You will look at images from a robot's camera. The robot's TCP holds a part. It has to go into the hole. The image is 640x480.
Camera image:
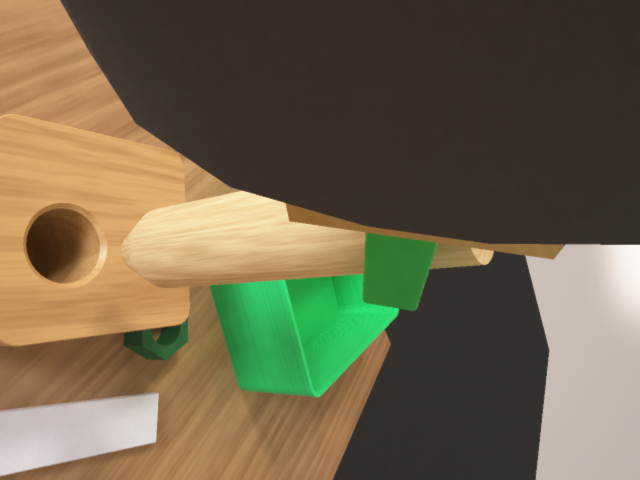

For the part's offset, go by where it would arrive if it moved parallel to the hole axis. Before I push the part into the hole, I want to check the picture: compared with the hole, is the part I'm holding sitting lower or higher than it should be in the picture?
lower

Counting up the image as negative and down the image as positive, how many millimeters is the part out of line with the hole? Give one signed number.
+6.8 mm

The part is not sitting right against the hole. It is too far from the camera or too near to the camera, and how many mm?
Too far from the camera, by 8.5 mm.

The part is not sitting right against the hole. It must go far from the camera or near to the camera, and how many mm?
Near to the camera, by 8.5 mm.

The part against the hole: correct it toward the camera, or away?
toward the camera
